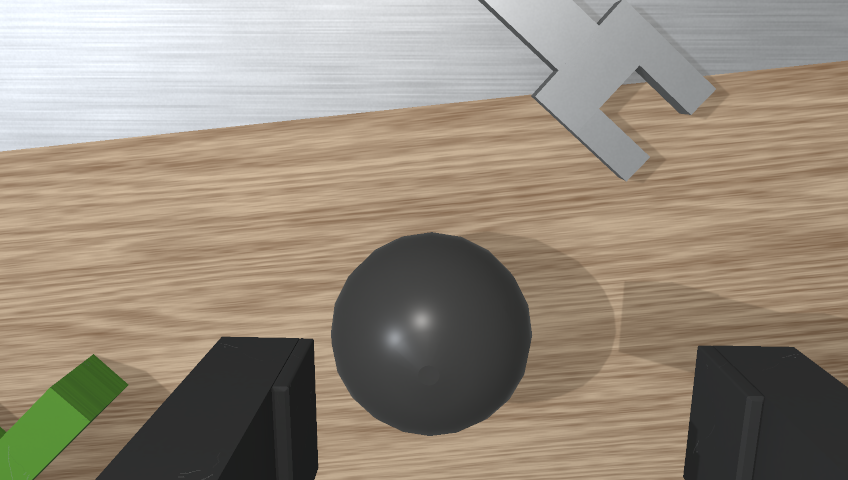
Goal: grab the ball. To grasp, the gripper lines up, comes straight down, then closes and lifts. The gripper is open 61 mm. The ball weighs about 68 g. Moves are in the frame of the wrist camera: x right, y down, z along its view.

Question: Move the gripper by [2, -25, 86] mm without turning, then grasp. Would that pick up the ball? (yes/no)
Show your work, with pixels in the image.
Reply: Open fingertips: [370, 246] and [576, 249]
Their height above the table: 28 mm
Way in: a finger hits the ball at [361, 305].
Answer: no

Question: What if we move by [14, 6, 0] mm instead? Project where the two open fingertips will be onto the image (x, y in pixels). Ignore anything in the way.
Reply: [400, 441] and [774, 449]
